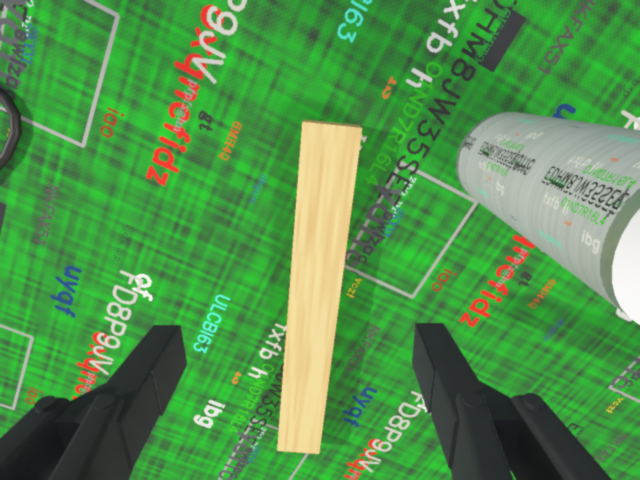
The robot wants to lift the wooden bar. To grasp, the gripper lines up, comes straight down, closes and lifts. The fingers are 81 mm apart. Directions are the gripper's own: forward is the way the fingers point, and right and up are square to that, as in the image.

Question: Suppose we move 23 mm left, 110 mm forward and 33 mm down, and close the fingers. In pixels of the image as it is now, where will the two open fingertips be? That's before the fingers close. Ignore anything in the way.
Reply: (213, 282) and (338, 281)

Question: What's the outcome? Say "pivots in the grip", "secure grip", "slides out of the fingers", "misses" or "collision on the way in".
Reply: collision on the way in

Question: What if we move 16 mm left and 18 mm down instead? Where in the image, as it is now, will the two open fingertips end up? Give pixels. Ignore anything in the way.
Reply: (148, 386) and (366, 384)

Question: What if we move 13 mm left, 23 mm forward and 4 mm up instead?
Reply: (168, 302) and (368, 300)

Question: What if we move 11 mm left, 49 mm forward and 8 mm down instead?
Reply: (197, 296) and (366, 294)

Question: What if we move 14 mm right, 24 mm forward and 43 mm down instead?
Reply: (246, 389) and (426, 388)

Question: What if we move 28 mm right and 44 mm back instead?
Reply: (236, 455) and (565, 454)

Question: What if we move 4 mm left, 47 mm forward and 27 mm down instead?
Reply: (216, 330) and (381, 328)

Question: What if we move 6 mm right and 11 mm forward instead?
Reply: (210, 326) and (424, 324)

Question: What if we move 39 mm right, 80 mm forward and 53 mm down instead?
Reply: (306, 334) and (443, 333)
